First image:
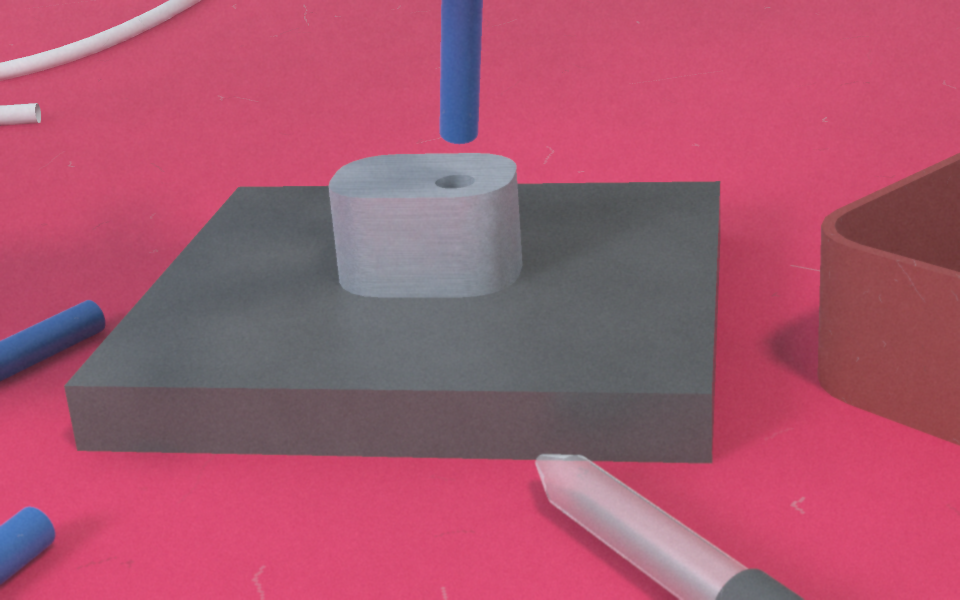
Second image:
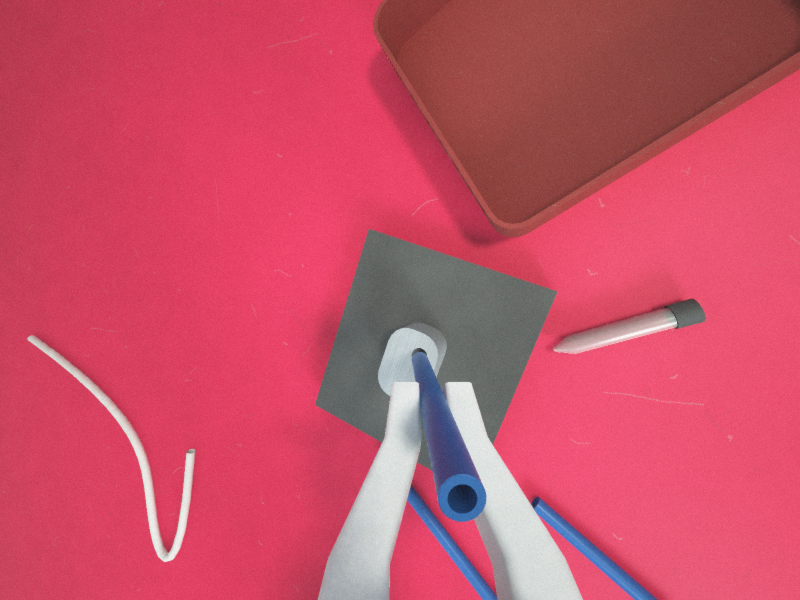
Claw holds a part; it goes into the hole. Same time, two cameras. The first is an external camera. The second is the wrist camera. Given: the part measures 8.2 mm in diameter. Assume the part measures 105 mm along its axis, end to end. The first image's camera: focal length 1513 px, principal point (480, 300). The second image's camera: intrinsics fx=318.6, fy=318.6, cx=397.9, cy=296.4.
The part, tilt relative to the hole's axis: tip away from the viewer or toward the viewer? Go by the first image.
Away

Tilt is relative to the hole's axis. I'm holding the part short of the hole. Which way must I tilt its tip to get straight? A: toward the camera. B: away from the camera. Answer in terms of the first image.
A

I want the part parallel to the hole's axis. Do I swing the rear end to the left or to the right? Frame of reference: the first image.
Left

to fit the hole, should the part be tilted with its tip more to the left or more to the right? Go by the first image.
right

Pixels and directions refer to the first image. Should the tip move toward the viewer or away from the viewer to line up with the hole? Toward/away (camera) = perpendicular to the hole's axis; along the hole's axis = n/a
Away

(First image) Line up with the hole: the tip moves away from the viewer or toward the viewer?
Away
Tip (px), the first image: (458, 132)
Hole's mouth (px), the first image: (455, 181)
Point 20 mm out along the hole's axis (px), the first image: (448, 92)
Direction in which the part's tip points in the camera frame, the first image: [-0.03, 0.73, 0.68]
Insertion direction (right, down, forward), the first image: [0.07, 0.91, 0.40]
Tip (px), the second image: (419, 360)
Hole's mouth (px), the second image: (419, 356)
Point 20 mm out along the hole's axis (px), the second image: (407, 365)
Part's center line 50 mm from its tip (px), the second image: (429, 392)
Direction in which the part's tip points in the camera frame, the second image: [0.00, -0.02, 1.00]
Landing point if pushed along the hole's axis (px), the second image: (426, 354)
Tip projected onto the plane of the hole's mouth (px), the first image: (463, 186)

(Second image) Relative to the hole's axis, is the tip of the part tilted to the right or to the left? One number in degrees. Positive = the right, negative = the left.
-20

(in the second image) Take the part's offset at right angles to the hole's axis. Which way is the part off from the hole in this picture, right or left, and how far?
Right, 3.8 mm

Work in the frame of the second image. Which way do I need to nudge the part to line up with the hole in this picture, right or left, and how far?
Left, 3.8 mm

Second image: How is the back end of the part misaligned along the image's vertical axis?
Tilted up

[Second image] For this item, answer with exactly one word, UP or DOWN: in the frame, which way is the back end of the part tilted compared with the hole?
UP
